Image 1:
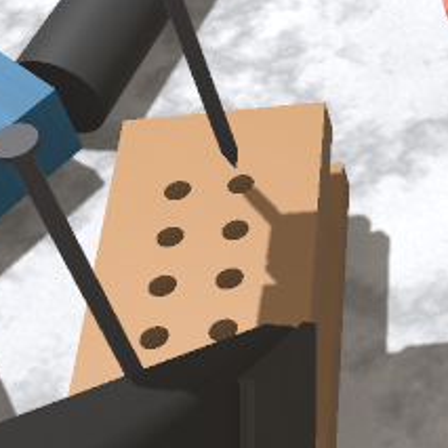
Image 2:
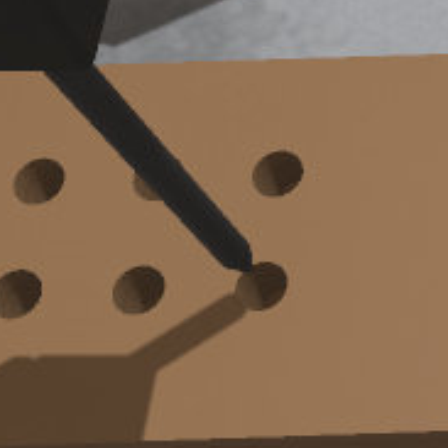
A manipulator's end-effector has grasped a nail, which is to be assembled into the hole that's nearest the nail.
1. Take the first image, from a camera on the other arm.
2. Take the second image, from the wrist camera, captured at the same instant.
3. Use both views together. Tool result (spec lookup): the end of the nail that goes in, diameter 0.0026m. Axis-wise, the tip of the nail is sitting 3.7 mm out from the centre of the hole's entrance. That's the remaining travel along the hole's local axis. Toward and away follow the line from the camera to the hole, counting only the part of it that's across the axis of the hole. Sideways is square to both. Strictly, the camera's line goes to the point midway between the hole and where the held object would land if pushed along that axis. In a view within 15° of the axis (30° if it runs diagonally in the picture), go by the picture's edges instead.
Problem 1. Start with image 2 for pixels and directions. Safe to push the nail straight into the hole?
Yes. It's lined up and straight, so push it straight in.
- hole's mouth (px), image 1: (240, 184)
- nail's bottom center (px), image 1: (235, 167)
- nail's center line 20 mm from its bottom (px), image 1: (201, 76)
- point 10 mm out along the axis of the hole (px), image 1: (224, 141)
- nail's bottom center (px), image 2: (250, 271)
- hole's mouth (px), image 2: (261, 286)
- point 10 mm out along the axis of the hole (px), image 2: (221, 241)
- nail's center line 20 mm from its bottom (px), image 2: (161, 172)
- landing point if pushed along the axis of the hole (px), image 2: (264, 287)
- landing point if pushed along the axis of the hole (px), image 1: (241, 182)
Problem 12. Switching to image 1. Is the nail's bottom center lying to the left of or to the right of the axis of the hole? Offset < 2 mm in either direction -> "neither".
neither
